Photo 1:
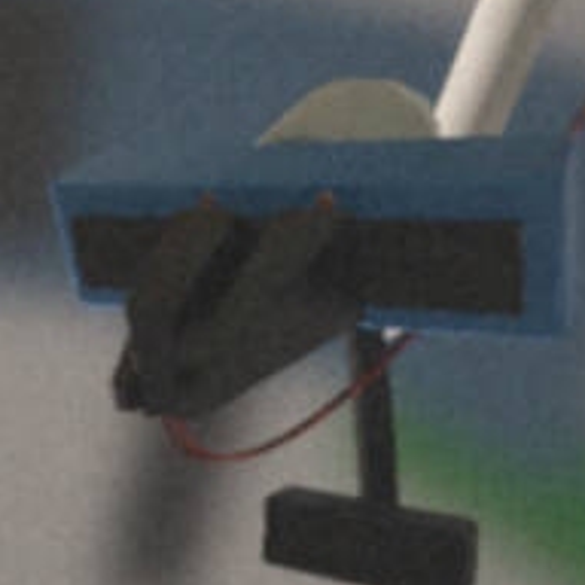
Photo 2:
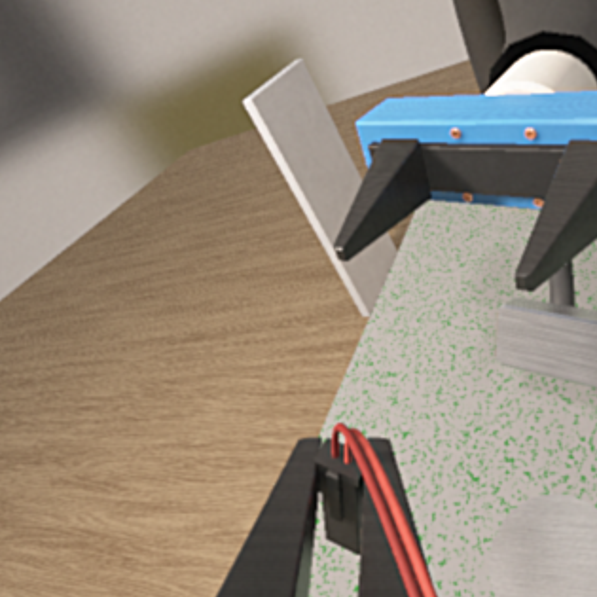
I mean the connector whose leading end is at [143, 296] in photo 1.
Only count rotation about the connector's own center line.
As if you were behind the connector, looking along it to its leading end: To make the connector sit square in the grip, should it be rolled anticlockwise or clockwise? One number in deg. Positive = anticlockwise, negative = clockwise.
+24
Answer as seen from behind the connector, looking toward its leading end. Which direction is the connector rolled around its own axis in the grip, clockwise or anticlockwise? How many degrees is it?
24° clockwise
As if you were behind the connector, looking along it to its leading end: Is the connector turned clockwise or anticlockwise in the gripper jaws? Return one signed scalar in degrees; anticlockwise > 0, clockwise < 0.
-24
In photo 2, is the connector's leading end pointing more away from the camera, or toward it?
Away
